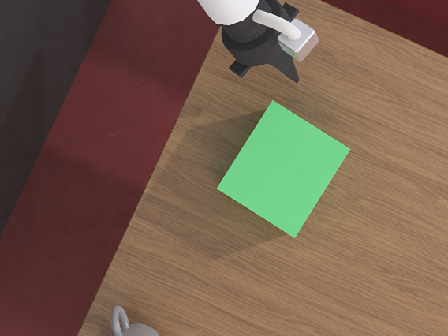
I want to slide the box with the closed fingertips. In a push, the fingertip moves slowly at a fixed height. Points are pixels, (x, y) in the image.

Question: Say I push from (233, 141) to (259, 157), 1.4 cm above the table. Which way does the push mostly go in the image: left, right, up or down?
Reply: right

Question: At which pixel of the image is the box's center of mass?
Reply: (281, 169)

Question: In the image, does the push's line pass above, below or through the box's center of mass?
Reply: Through it

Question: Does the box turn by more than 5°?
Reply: No
